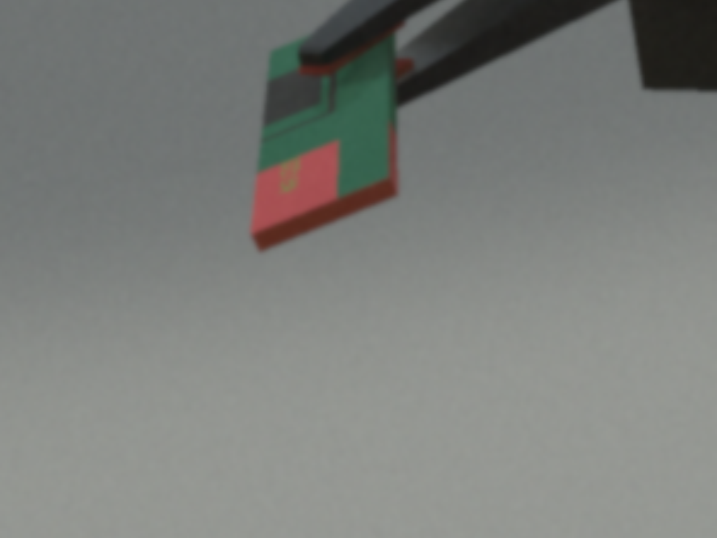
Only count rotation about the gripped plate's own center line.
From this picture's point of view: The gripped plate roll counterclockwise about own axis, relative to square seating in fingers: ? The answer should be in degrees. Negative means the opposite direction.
12.6
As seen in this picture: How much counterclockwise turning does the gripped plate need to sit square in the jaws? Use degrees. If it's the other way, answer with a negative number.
-12.6
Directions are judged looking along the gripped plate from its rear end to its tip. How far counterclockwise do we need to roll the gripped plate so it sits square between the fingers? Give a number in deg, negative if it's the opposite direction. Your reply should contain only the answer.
12.6
